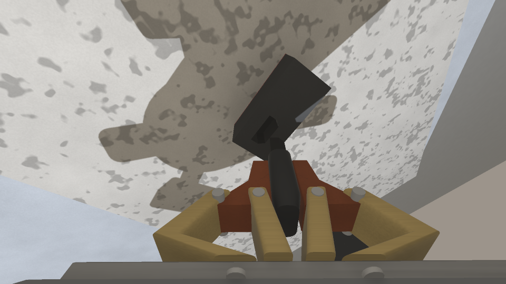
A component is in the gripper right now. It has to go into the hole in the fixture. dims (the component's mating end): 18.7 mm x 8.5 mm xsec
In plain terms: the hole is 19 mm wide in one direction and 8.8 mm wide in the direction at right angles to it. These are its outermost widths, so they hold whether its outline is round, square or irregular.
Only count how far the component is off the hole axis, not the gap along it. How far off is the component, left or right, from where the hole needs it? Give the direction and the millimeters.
3.3 mm right
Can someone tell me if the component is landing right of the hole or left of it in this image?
It's landing right of it.
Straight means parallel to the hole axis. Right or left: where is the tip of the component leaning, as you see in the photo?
right
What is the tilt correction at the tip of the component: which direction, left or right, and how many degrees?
Left, 4°
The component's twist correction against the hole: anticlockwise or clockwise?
The twist correction is clockwise.
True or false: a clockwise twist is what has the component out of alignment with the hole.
False
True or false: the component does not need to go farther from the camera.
True
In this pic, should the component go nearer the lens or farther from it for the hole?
Nearer
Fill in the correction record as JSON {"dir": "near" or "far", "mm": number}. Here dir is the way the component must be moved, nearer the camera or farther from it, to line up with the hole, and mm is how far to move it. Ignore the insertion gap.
{"dir": "near", "mm": 10.4}
